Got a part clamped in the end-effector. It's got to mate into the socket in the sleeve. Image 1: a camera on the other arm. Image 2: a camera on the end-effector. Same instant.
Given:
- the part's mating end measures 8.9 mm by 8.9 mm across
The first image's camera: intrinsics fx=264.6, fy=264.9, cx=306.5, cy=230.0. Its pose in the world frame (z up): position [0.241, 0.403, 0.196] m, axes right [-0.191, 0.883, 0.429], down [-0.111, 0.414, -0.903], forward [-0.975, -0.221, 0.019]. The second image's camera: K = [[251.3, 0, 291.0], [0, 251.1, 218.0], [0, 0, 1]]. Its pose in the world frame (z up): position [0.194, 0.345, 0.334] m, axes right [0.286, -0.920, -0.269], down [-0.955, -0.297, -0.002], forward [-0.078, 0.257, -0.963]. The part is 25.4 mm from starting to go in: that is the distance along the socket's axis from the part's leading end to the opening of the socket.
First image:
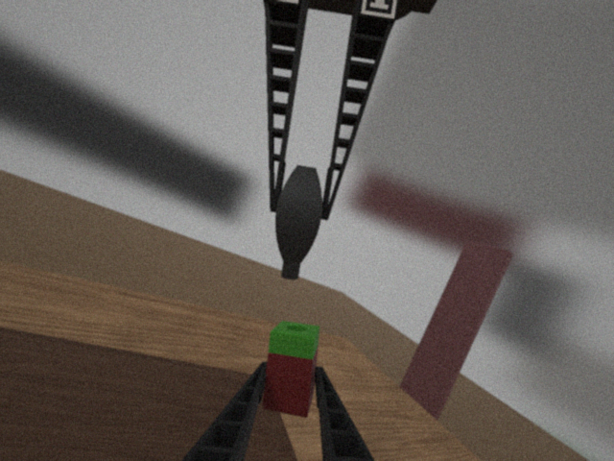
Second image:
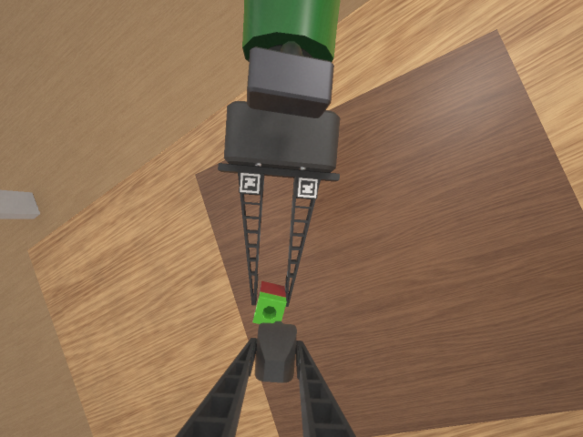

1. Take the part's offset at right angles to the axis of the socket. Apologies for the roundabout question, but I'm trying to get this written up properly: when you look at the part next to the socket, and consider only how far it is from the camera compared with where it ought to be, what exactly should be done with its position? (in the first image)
Move it farther from the camera
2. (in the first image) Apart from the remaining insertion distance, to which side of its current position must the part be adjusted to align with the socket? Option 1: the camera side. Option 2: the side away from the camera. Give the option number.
2
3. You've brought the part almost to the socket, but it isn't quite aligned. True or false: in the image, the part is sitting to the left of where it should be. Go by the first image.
True
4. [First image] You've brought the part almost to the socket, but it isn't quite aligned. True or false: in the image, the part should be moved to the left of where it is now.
False
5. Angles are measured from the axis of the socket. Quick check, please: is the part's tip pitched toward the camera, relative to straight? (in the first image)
No
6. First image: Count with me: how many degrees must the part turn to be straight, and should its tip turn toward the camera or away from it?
9.9 degrees, toward the camera.
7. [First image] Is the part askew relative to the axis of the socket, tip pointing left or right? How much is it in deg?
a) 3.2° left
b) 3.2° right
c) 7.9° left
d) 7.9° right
a
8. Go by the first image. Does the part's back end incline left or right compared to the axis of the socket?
Right
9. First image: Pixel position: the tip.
(289, 277)
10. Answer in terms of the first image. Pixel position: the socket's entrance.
(296, 328)
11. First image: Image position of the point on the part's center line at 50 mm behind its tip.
(304, 179)
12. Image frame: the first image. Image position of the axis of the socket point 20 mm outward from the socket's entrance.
(300, 288)
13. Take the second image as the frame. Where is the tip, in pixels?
(278, 327)
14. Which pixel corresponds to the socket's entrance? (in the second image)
(269, 312)
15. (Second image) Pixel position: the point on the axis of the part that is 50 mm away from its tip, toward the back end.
(274, 365)
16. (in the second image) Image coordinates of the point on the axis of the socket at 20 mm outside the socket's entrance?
(268, 326)
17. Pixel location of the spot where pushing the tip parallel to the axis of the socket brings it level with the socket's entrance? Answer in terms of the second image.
(277, 310)
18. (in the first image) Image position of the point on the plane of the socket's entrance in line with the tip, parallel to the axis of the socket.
(284, 328)
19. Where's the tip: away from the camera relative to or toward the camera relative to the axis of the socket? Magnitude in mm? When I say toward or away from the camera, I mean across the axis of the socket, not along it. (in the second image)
Toward, 2.1 mm
